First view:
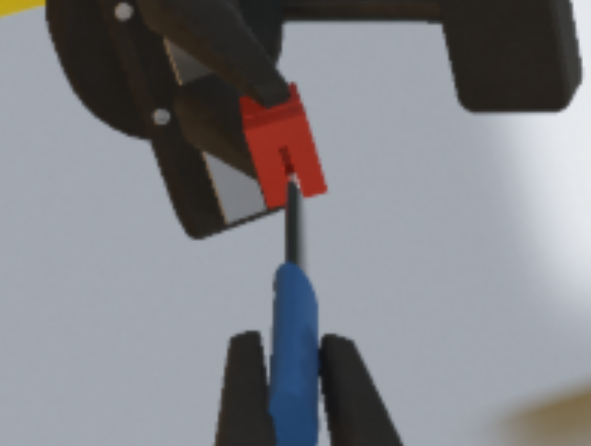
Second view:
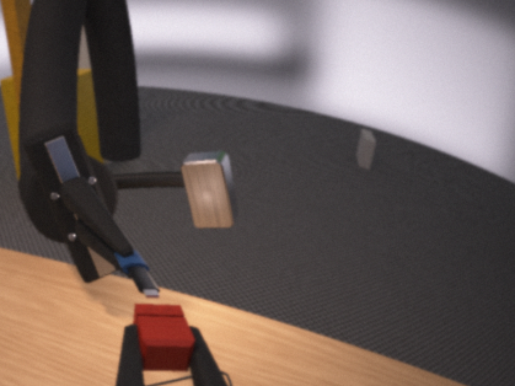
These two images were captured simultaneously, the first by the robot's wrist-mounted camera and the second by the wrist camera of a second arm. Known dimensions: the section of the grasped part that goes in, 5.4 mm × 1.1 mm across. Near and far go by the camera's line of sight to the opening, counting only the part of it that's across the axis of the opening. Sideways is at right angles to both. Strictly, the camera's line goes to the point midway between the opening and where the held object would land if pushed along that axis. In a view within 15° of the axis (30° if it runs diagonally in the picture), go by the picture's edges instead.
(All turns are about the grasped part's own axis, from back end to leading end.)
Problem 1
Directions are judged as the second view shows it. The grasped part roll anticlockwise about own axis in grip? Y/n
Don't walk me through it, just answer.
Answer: No
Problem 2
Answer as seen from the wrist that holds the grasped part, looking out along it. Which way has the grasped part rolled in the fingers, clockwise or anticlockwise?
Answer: Anticlockwise
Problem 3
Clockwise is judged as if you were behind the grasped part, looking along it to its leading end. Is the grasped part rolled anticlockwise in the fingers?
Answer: Yes
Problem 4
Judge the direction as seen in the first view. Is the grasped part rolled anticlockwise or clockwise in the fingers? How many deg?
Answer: 22 deg anticlockwise
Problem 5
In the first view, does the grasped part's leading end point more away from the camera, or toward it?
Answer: Away
